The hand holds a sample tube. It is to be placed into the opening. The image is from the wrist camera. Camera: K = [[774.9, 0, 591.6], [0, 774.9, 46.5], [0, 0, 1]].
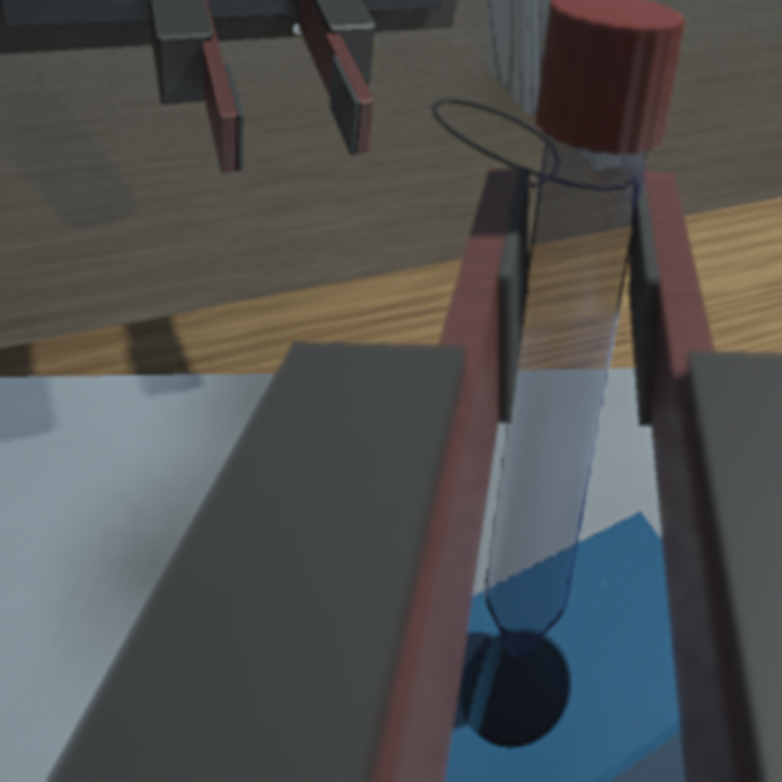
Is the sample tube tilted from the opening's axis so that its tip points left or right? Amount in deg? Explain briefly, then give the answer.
Tip at (517, 646)
50 mm back along its center line: (561, 371)
If it were straight, that would be at (518, 368)
The difference has a component of 42.9 px right
At about 7.58 px/mm, that's 42.9 / 7.58 = 5.7 mm
Its tail end leans asin(5.7 / 50) = 7° that way, so its tip points left
Final answer: 7 deg left
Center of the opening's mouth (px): (515, 683)
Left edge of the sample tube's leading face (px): (507, 646)
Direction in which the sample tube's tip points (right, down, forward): [-0.14, 0.95, 0.28]
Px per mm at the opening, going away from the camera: 7.2
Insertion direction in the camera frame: [-0.03, 0.96, 0.29]
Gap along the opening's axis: 3.2 mm
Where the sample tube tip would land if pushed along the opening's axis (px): (517, 662)
